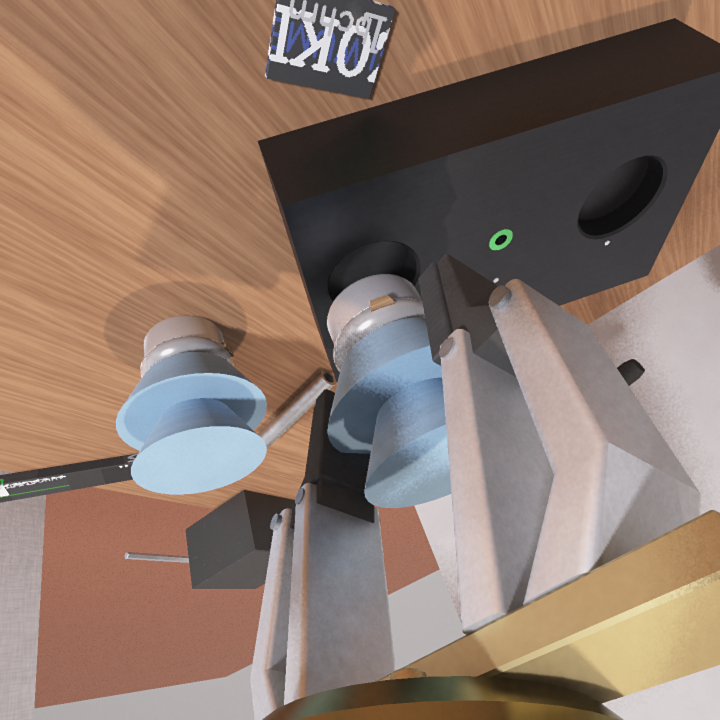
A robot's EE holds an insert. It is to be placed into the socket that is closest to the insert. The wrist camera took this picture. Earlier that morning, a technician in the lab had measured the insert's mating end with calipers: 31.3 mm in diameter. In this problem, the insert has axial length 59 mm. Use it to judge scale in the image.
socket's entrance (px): (374, 281)
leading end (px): (371, 309)
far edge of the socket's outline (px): (386, 308)
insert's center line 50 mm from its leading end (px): (433, 437)
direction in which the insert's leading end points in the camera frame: [-0.33, -0.75, 0.57]
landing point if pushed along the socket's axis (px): (362, 288)
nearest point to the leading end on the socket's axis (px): (383, 301)

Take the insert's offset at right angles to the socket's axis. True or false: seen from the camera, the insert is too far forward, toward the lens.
False

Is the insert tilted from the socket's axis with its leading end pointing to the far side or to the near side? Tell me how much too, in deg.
0°

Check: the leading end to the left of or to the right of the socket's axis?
left

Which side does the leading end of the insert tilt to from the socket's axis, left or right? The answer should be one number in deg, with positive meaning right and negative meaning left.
-1
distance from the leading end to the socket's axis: 4.7 mm
